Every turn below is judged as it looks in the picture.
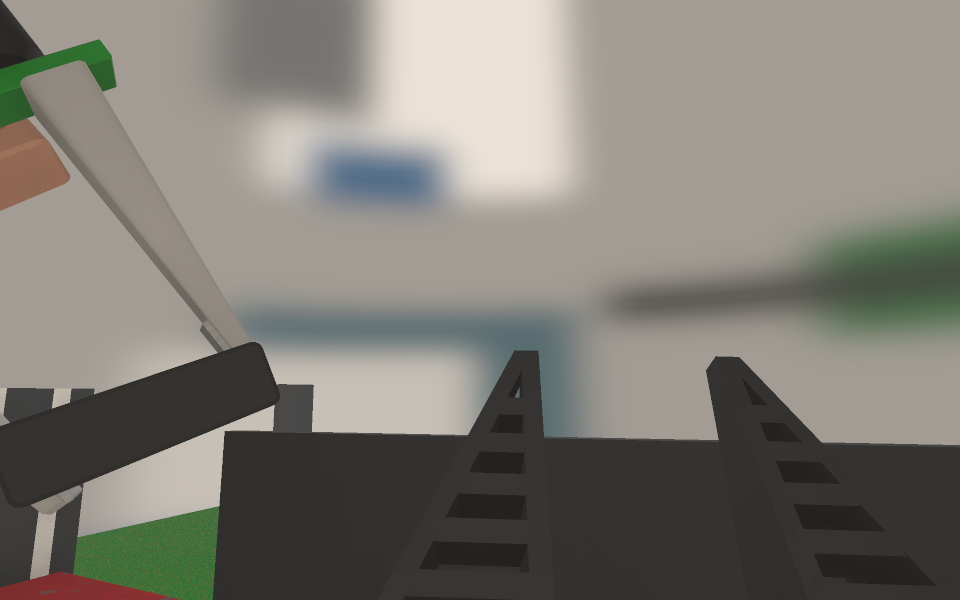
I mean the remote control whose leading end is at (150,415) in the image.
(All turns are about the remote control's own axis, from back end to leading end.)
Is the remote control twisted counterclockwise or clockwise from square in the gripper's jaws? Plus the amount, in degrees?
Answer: 17° clockwise
